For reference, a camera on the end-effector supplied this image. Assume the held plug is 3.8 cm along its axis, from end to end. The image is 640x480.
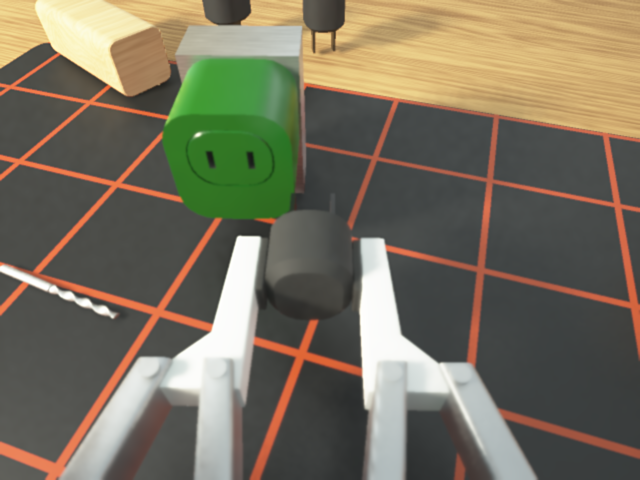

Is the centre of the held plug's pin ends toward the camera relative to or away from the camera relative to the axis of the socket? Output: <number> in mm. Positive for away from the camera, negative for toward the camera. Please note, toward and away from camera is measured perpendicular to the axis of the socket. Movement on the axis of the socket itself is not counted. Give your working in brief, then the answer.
Tip at [313, 199], socket at [230, 160]
Gap along the axis ≈ 5.4 mm
Pushed straight in, it lands at [313, 188]
Its miss has a component of 15.9 px away from the camera
Scale that way ≈ 2.33 px/mm
Offset = 15.9 / 2.33 = 6.8 mm
So: 6.8

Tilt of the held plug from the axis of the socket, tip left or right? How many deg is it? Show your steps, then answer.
Tip at [313, 199]
30 mm back along its center line: [310, 273]
If it were straight, that would be at [310, 273]
The difference has a component of 0.0 px right
At about 3.51 px/mm, that's 0.0 / 3.51 = 0.0 mm
Its back end leans asin(0.0 / 30) = 0° that way
So: 0°
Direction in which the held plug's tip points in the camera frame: [0.02, -0.75, 0.66]
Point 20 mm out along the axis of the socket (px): [220, 204]
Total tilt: 0°
